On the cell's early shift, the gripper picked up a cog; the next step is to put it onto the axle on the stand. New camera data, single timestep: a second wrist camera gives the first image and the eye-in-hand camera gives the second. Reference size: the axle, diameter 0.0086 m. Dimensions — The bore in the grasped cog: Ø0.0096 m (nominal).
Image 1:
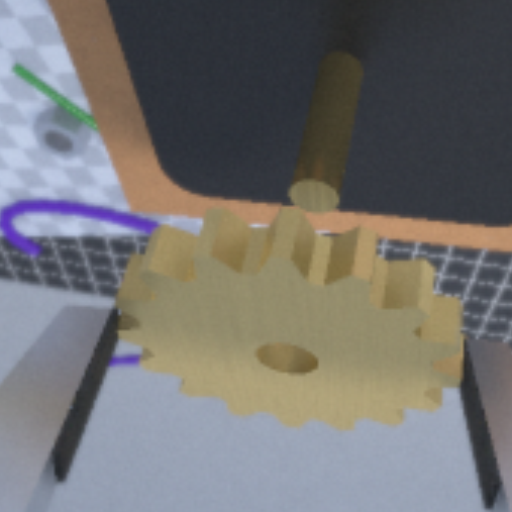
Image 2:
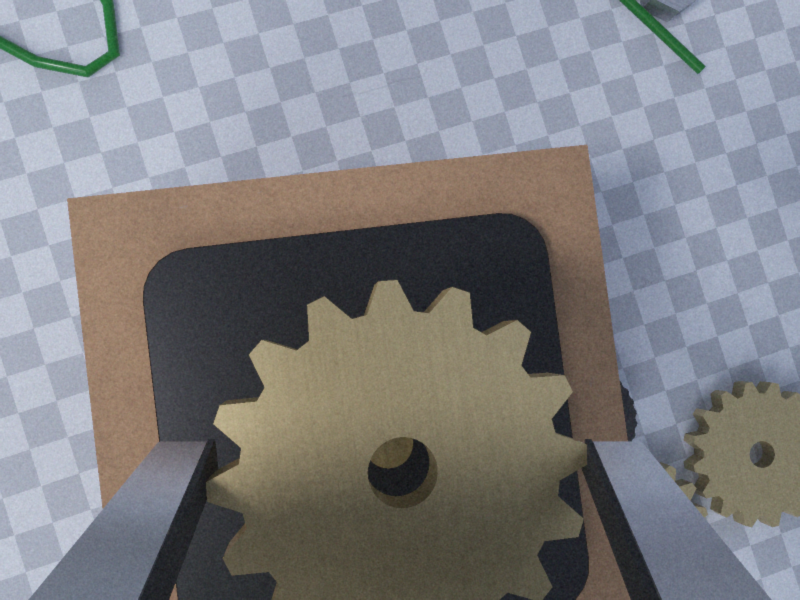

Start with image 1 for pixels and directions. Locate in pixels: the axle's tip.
(314, 197)
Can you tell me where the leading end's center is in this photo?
(296, 315)
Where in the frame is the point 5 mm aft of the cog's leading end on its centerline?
(290, 343)
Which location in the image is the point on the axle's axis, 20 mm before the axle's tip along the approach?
(293, 294)
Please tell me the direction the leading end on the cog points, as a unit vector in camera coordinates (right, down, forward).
[0.13, -0.85, 0.51]
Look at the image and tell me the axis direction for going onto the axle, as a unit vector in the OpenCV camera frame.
[0.13, -0.85, 0.51]
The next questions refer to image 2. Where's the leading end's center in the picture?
(396, 463)
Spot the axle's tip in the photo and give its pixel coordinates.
(388, 443)
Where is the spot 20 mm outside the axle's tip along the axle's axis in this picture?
(401, 462)
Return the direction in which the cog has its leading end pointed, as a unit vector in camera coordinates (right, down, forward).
[-0.11, 0.04, 0.99]
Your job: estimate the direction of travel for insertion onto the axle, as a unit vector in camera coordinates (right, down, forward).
[-0.11, 0.04, 0.99]
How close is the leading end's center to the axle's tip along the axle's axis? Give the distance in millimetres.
23.5 mm
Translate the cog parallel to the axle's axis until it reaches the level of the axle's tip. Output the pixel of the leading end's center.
(383, 440)
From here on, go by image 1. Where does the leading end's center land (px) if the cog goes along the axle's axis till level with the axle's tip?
(319, 200)
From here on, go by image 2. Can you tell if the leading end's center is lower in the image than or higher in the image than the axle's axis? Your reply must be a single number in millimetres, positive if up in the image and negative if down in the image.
0.5
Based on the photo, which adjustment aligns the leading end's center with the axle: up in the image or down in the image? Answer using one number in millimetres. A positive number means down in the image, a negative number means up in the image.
0.5
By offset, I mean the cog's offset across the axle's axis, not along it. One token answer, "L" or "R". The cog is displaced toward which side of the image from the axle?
L
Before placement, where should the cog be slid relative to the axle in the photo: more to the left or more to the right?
It should be slid more to the right.
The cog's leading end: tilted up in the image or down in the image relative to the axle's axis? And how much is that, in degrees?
0.0 degrees
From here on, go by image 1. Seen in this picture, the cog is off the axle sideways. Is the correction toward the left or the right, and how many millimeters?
Toward the left, 1.0 mm
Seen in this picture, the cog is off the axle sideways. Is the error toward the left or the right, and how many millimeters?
Toward the right, 1.0 mm
